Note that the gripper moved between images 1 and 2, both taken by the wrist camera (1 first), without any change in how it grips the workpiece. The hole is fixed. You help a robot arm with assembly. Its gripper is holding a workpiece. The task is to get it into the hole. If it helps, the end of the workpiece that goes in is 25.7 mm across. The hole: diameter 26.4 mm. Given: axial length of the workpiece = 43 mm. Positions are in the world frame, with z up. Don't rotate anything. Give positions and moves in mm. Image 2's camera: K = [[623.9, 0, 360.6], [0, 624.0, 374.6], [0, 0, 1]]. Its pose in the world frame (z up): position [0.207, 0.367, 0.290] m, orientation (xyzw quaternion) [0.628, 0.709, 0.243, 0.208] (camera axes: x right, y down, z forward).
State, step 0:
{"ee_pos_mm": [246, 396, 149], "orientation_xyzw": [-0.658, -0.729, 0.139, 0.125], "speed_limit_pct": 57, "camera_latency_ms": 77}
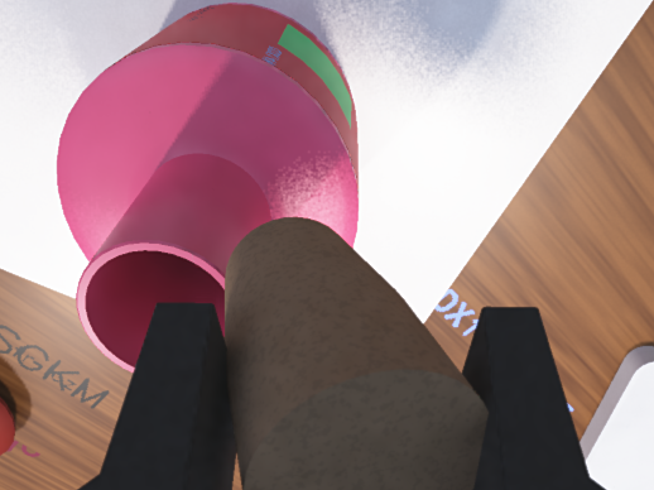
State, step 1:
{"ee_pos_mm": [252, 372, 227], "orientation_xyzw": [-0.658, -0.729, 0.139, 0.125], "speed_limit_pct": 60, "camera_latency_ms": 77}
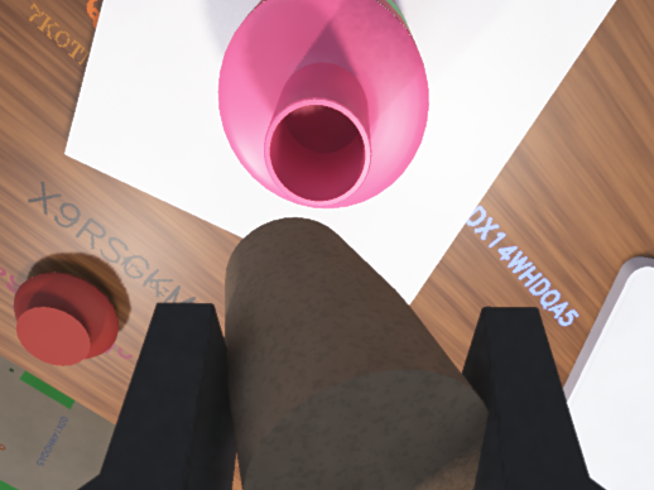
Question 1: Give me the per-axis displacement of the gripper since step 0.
[6, -24, 78]
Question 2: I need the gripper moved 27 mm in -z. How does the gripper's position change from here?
[0, 0, -27]
